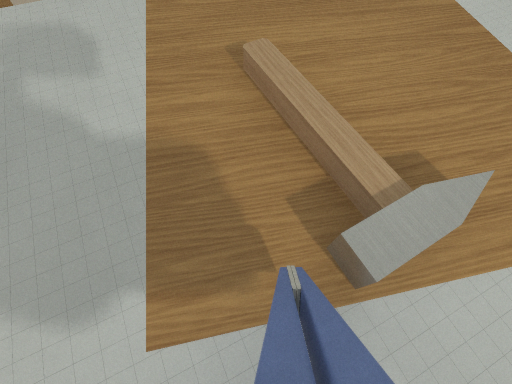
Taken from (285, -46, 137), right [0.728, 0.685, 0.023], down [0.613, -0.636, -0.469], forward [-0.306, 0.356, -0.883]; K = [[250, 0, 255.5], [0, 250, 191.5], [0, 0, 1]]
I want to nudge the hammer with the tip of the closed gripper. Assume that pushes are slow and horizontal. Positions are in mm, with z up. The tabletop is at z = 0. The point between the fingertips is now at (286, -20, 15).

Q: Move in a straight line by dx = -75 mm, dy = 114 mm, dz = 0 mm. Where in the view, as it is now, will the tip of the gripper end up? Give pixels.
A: (309, 84)

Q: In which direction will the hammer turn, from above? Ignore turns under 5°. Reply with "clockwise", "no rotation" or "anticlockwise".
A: clockwise
